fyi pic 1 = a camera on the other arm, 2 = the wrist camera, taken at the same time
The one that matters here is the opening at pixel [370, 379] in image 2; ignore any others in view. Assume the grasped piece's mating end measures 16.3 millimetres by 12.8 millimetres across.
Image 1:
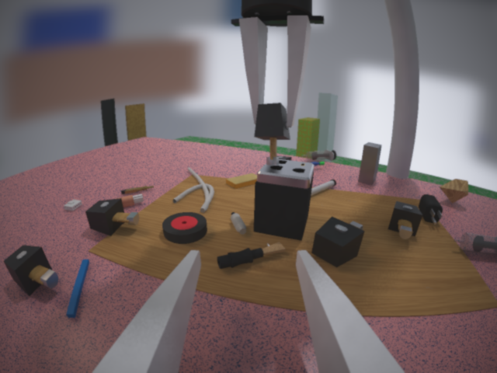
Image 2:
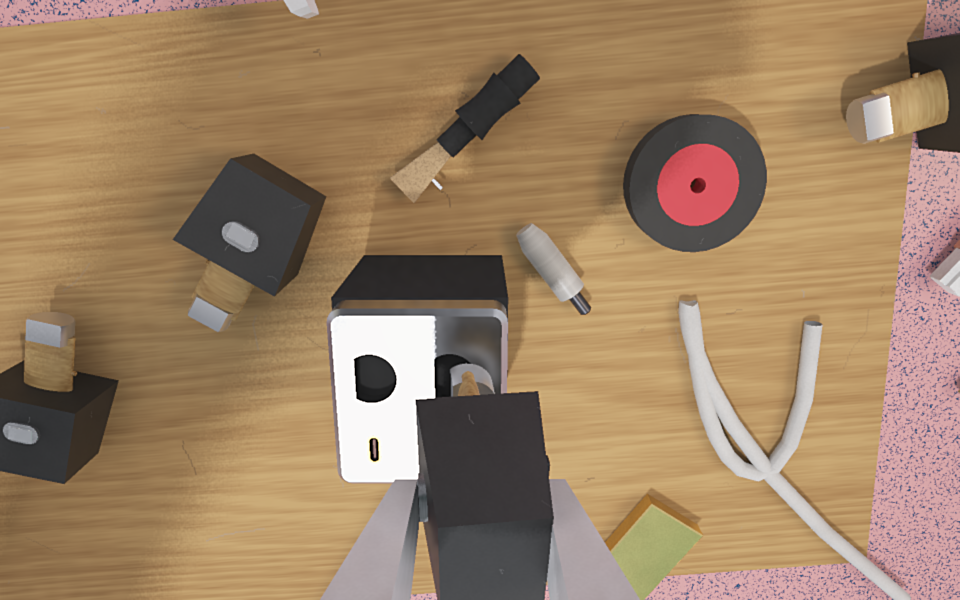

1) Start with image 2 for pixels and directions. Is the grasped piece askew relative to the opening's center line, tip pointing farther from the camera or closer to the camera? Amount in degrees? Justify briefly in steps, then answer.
Tip at (465, 383)
50 mm back along its center line: (485, 513)
If it were straight, that would be at (461, 473)
The difference has a component of 39.5 px farther from the camera
At about 3.66 px/mm, that's 39.5 / 3.66 = 10.8 mm
Its rear end leans asin(10.8 / 50) = 12° that way, so its tip points closer to the camera
So: Closer, 12 deg
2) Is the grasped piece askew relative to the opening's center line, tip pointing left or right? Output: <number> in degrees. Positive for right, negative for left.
-10
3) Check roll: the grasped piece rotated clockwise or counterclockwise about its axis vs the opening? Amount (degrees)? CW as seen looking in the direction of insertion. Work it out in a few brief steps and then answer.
Across its tip, its midline runs from (446, 384) to (485, 382)
Matched to the opening, that would run from (446, 384) to (485, 382)
So it's rolled about 0°
So: 0 deg
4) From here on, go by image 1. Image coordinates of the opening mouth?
(300, 170)
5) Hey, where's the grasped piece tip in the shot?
(273, 165)
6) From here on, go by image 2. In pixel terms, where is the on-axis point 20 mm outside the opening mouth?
(358, 408)
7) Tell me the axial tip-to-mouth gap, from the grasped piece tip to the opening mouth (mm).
2.2 mm
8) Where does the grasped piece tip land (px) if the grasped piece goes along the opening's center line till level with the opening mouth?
(465, 380)
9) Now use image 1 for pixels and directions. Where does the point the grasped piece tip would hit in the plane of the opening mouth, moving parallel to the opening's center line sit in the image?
(273, 167)
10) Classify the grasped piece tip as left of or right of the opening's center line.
Left
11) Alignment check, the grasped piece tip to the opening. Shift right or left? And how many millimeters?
Right, 29.4 mm
